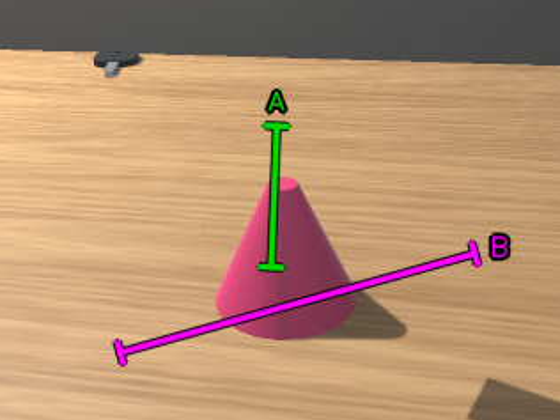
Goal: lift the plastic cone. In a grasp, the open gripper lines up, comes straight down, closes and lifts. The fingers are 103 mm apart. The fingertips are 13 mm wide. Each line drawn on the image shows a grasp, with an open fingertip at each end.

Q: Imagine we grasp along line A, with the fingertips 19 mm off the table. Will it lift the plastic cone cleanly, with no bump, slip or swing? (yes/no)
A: yes
